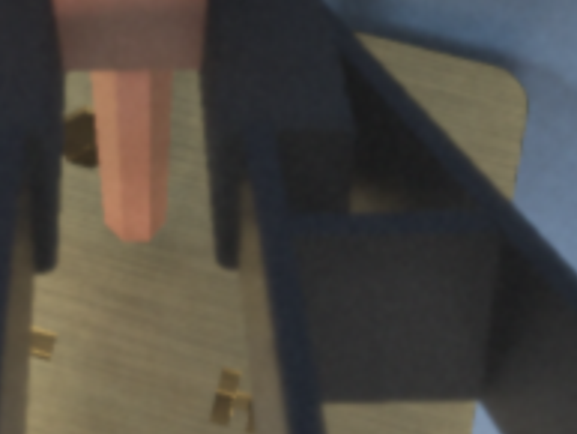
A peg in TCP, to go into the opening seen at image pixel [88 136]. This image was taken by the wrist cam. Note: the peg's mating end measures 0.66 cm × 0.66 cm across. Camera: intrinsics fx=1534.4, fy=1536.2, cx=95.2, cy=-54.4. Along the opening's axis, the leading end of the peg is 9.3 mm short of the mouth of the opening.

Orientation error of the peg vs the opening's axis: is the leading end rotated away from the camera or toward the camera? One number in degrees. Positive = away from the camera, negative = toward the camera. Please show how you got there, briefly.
Leading end at (135, 210)
50 mm back along its center line: (131, 43)
If it were straight, that would be at (129, 41)
The difference has a component of 2.8 px toward the camera
At about 11.81 px/mm, that's 2.8 / 11.81 = 0.2 mm
Its rear end leans asin(0.2 / 50) = 0° that way
Answer: 0
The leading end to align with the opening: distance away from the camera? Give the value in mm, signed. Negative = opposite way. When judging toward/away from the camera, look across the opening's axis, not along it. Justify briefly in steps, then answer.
Leading end at (135, 210), opening at (88, 136)
Gap along the axis ≈ 9.3 mm
Pushed straight in, it lands at (136, 232)
Its miss has a component of 99.1 px toward the camera
Scale that way ≈ 8.4 px/mm
Offset = 99.1 / 8.4 = 11.8 mm
Answer: 11.8
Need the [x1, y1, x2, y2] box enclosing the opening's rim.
[56, 106, 120, 168]
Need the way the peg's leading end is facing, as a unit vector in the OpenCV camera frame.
[0.03, 0.42, 0.91]
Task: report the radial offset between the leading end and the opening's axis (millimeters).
12.7 mm
